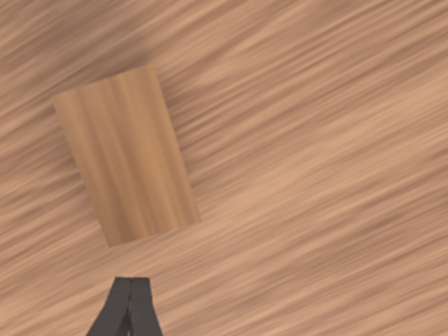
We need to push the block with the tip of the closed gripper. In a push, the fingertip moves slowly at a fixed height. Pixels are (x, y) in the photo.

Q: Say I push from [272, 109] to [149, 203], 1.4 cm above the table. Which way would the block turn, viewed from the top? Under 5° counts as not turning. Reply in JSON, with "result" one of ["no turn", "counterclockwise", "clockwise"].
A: {"result": "clockwise"}
